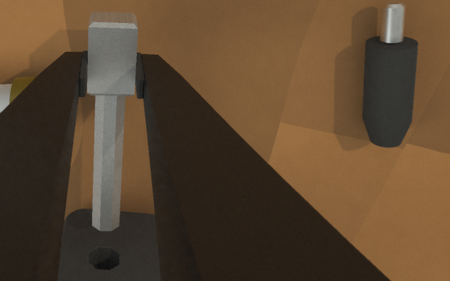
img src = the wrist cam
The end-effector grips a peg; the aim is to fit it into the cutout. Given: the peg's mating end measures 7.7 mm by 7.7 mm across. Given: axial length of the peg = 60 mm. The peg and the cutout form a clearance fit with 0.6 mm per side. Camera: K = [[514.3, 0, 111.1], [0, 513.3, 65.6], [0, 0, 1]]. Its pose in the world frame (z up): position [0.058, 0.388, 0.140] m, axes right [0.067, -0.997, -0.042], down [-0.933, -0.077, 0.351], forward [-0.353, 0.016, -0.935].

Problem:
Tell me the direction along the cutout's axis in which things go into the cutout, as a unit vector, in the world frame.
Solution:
[-1.00, 0.00, 0.00]
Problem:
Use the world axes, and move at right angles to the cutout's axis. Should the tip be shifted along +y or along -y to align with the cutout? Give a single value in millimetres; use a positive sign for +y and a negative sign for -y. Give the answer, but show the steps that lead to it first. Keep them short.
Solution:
Move right ≈ 0.3 mm, along [0.00, -1.00, 0.00]
Move farther from the camera ≈ -5.0 mm, along [0.00, 0.00, -1.00]
y: 0.3 × -1.0 + -5.0 × 0.0 = -0.3 mm
Answer: -0.3
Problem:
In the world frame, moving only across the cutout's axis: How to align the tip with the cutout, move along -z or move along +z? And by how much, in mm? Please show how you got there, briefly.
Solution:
Move right ≈ 0.3 mm, along [0.00, -1.00, 0.00]
Move farther from the camera ≈ -5.0 mm, along [0.00, 0.00, -1.00]
z: 0.3 × 0.0 + -5.0 × -1.0 = 5.0 mm
Answer: 5.0 mm +z
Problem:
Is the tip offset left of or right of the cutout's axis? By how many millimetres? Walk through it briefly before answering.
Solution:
Tip at [105, 222], cutout at [104, 257]
Gap along the axis ≈ 8.2 mm
Pushed straight in, it lands at [103, 245]
Its miss has a component of 1.2 px left
Scale that way ≈ 3.5 px/mm
Offset = 1.2 / 3.5 = 0.3 mm
Answer: 0.3 mm left
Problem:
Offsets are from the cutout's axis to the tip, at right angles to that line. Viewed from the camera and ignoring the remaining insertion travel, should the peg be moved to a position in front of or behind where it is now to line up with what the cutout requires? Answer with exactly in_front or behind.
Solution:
in_front
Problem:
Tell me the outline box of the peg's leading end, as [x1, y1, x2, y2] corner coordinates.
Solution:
[92, 213, 119, 231]
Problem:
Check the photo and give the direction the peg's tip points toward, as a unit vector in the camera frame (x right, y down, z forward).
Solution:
[-0.04, 0.93, 0.35]
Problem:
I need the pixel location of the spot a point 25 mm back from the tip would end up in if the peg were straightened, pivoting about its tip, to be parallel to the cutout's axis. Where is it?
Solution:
[111, 145]
